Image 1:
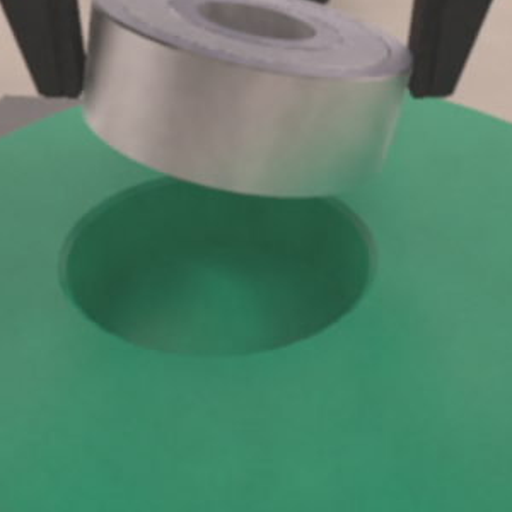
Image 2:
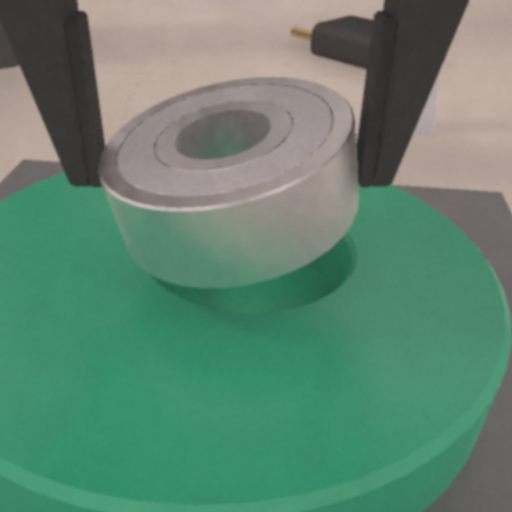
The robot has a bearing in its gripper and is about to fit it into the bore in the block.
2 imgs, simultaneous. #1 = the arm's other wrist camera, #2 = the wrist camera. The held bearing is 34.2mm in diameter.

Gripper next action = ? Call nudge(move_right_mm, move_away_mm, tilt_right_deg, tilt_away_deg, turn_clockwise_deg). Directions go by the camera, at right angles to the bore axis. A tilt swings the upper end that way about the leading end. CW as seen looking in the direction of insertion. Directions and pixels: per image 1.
nudge(-2.3, -7.9, -12, -5, 0)
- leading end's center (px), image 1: (235, 125)
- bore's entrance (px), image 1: (218, 247)
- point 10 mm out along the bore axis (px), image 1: (215, 170)
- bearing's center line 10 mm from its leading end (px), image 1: (252, 37)
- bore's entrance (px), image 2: (249, 246)
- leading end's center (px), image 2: (238, 208)
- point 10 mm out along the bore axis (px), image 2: (250, 192)
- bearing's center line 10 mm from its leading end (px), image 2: (225, 146)
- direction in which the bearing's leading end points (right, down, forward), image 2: [0.19, 0.70, 0.68]
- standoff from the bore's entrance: 11.3 mm
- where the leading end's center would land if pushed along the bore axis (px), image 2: (237, 273)
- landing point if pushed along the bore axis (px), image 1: (236, 210)
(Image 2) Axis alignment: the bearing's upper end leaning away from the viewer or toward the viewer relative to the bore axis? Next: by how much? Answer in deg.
toward, 5°
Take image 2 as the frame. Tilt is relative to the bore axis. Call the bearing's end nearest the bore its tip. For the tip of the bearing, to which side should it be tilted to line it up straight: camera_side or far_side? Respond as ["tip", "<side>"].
["tip", "camera_side"]
